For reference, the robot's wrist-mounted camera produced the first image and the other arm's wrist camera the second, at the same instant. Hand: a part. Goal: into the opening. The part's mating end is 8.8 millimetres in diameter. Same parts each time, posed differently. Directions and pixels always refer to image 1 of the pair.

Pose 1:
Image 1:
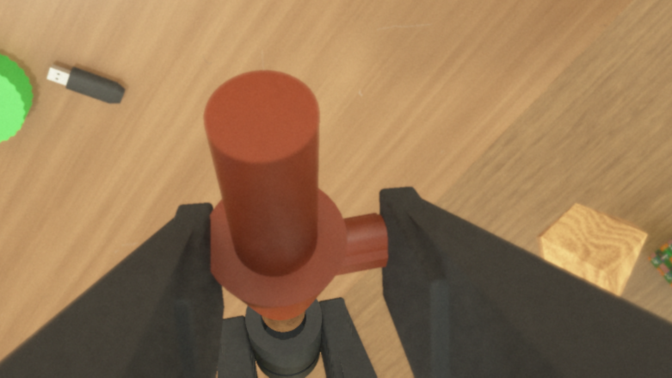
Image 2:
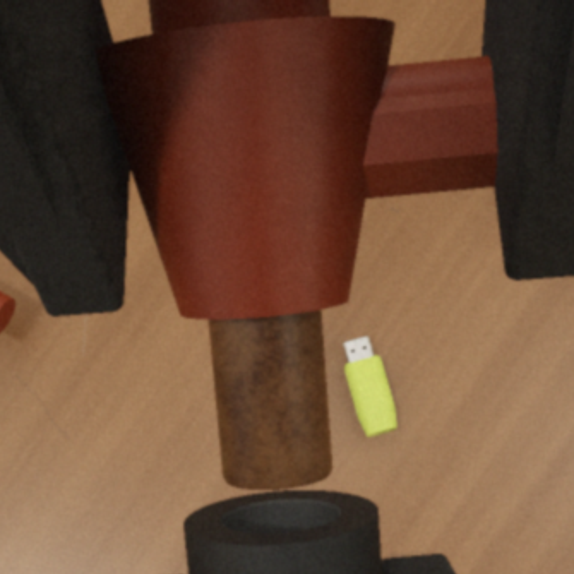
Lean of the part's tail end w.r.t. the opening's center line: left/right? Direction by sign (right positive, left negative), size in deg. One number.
0
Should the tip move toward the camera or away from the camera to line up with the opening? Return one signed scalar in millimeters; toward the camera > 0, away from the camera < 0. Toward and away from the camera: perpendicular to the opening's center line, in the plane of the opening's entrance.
0
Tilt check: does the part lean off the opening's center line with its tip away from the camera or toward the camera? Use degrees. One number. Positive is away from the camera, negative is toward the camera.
0
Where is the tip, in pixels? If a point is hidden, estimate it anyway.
(283, 310)
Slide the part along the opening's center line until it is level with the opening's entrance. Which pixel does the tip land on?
(283, 316)
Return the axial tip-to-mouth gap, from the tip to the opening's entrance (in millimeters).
3 mm

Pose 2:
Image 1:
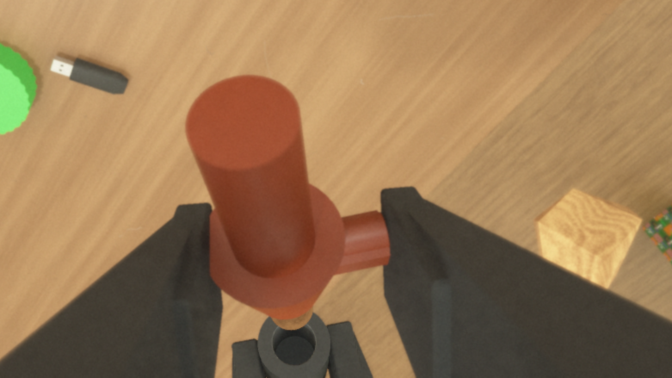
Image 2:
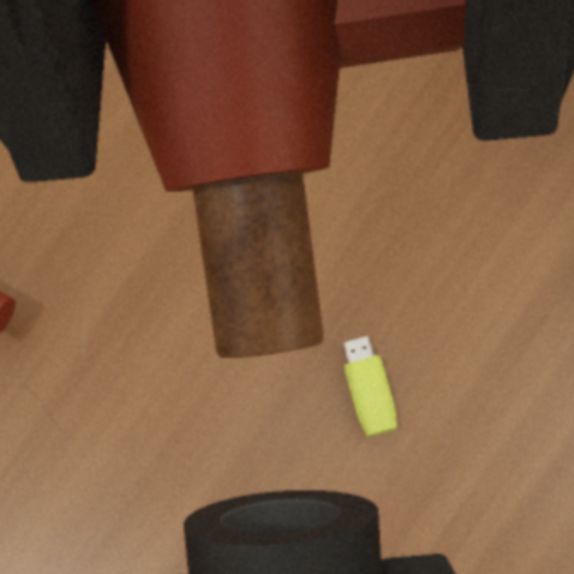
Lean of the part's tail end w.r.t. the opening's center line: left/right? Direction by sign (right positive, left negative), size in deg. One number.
-4
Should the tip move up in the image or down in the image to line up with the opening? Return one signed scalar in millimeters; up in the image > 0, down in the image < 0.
-3
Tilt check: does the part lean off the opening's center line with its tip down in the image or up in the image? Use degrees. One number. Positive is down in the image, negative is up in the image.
+2
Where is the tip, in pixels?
(291, 308)
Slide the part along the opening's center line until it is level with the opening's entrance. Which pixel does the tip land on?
(292, 326)
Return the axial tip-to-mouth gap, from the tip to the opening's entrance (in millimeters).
13 mm

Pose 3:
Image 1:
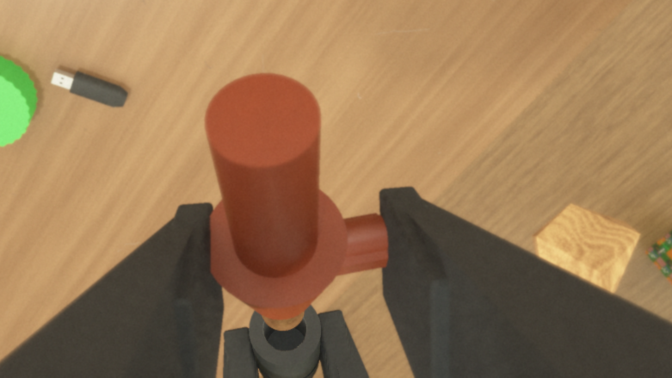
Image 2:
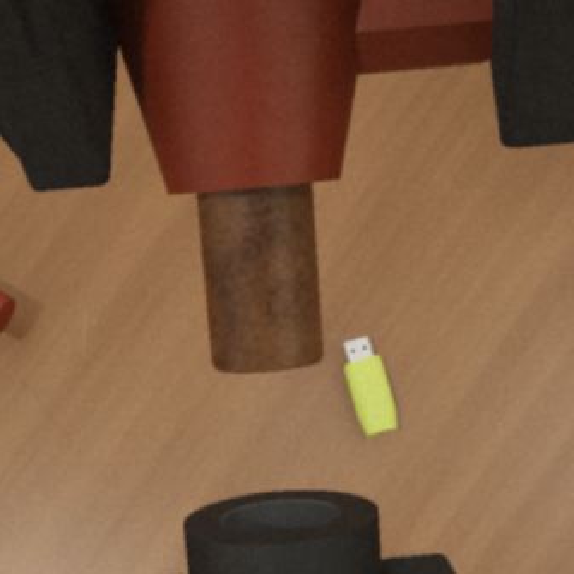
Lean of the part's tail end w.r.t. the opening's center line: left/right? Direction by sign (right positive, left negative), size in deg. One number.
0
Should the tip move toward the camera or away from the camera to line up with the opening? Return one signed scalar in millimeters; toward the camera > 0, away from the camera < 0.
0
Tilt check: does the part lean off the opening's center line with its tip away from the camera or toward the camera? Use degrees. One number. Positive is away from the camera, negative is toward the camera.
0
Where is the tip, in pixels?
(282, 309)
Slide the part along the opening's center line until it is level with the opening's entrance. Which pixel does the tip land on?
(284, 328)
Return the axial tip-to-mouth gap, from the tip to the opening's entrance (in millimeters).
12 mm

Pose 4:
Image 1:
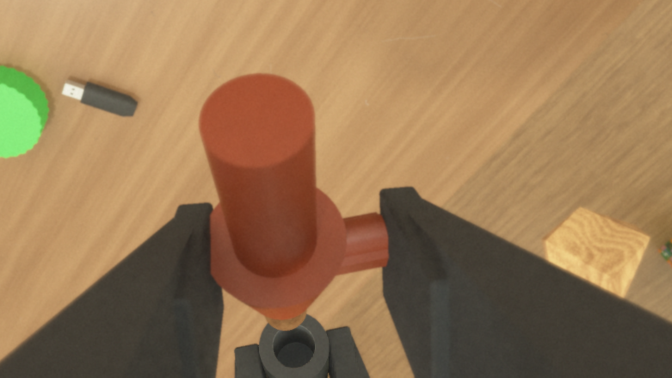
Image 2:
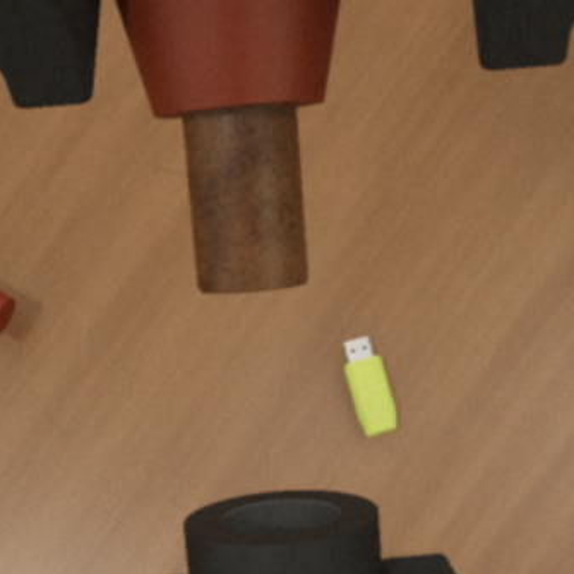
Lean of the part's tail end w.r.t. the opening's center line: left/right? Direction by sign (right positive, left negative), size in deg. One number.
0
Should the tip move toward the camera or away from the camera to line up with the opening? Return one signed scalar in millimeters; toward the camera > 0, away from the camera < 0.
+2
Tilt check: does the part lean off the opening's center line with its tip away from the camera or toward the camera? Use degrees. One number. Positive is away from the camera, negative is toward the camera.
0
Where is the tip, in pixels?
(285, 309)
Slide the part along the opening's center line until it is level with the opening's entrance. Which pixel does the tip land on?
(289, 336)
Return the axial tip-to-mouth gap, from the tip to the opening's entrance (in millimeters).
18 mm

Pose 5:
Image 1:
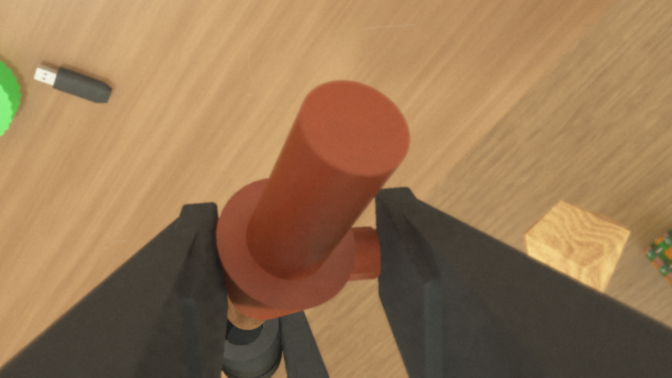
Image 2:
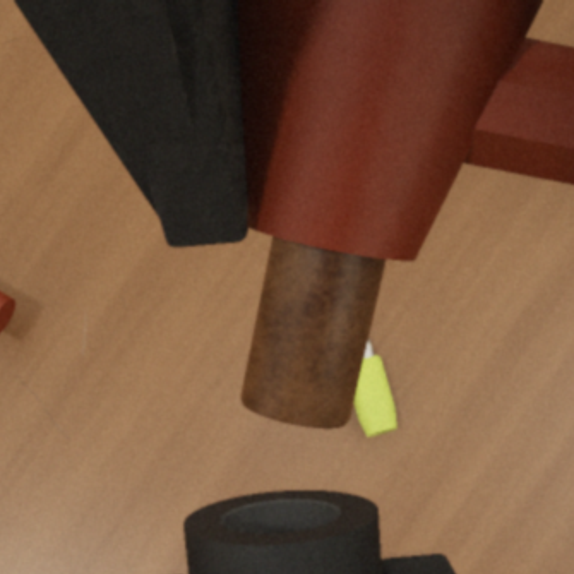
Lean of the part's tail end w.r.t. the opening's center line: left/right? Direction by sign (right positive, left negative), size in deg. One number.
+15
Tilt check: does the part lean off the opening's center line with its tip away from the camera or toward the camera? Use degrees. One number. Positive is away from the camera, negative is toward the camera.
+5
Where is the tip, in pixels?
(246, 308)
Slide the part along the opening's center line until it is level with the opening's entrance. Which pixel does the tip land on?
(249, 321)
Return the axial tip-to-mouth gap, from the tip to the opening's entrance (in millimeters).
8 mm

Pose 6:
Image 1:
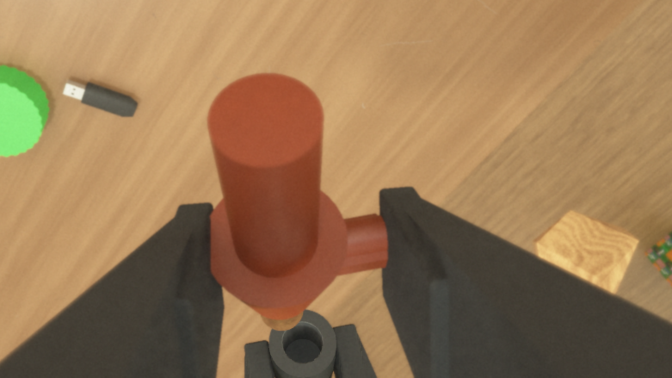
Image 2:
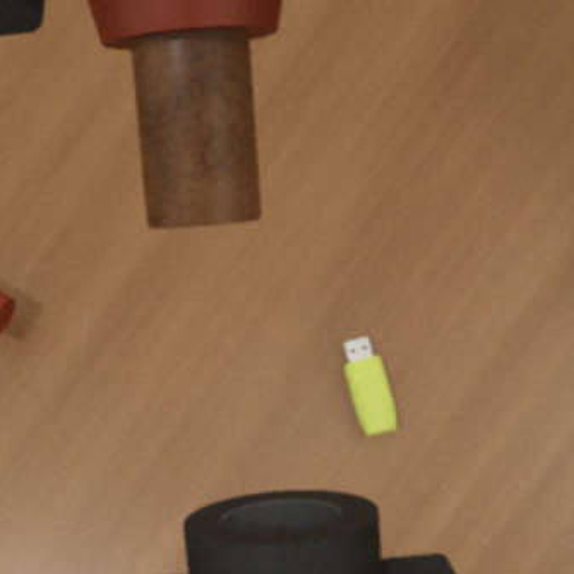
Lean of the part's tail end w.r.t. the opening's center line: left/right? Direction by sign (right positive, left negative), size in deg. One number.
+1
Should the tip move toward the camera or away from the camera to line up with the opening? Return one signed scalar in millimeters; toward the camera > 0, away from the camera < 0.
0
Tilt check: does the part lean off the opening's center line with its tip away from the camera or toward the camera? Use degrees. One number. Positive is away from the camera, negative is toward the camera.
0
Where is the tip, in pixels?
(281, 309)
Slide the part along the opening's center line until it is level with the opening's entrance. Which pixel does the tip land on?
(285, 343)
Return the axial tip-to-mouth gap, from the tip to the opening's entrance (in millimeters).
23 mm
